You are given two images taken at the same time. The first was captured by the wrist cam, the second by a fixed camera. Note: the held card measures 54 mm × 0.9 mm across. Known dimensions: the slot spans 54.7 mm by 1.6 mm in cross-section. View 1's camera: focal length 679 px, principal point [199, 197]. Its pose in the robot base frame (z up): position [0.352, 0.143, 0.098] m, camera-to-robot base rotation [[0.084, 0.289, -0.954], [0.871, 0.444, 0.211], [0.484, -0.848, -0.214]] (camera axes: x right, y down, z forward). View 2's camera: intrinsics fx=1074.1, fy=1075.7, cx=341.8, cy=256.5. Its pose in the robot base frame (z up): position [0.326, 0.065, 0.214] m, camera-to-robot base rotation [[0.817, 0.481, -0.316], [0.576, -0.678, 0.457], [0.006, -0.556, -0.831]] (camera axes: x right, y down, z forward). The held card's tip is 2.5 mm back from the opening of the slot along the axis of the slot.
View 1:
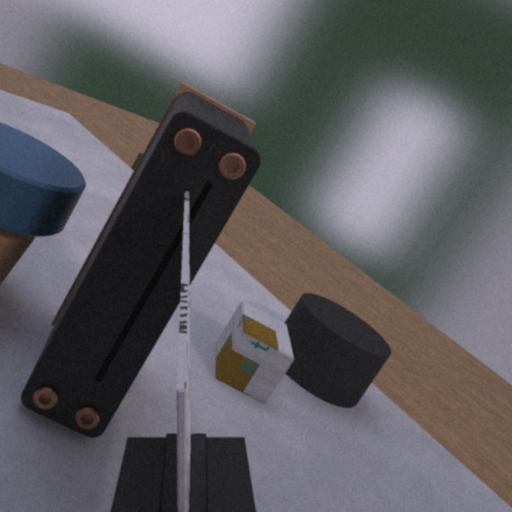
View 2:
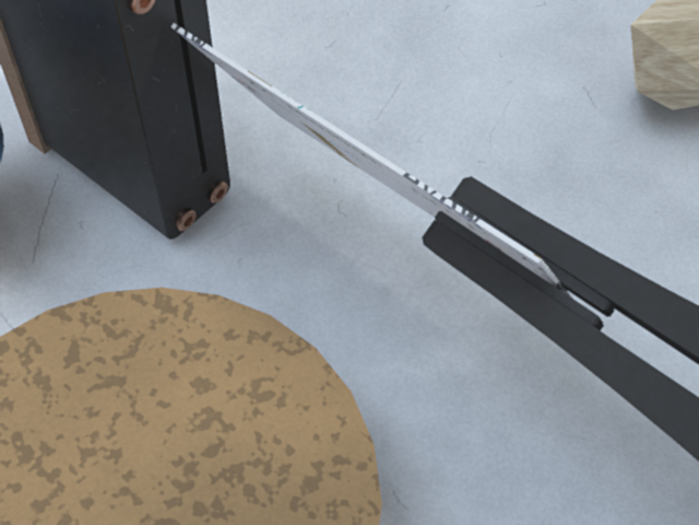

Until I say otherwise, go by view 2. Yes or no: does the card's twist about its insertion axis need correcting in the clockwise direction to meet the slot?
Yes
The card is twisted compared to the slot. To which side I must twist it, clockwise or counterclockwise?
Clockwise
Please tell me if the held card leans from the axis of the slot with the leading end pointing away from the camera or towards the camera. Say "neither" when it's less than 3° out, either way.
neither
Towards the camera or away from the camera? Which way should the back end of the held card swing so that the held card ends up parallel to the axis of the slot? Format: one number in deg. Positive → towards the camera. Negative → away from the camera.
-1
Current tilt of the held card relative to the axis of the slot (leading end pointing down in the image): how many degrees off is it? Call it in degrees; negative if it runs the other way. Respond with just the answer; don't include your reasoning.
1
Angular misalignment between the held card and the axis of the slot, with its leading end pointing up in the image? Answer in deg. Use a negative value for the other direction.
-1
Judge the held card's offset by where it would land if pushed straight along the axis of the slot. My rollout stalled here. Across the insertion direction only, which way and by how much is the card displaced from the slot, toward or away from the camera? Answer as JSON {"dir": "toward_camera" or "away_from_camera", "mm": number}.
{"dir": "away_from_camera", "mm": 5}
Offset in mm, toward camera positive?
-5 mm
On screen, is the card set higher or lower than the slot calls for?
higher
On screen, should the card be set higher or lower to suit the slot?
lower
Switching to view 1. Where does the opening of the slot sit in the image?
[151, 285]
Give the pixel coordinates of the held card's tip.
[187, 308]
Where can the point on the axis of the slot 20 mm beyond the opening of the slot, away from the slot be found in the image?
[144, 323]
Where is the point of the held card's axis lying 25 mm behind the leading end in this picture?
[186, 359]
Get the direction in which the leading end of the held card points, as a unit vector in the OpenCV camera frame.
[-0.01, -0.22, 0.98]
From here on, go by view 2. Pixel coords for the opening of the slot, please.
[192, 92]
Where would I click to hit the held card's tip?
[231, 73]
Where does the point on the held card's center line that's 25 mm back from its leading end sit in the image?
[317, 129]
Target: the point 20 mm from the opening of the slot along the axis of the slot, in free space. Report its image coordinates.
[260, 140]
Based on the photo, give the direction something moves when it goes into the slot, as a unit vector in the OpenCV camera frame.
[-0.76, -0.54, 0.36]
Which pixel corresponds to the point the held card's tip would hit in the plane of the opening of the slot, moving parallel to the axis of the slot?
[222, 68]
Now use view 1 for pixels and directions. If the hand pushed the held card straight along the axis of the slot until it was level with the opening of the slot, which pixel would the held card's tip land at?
[187, 304]
